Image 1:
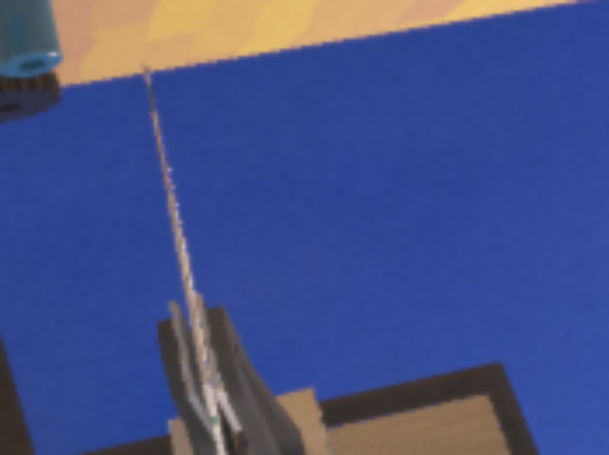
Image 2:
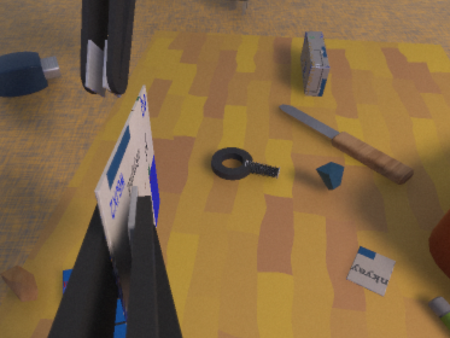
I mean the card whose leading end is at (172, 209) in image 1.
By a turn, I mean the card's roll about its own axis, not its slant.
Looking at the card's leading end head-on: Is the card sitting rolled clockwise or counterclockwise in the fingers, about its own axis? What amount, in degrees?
2° clockwise

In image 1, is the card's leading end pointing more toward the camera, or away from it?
toward
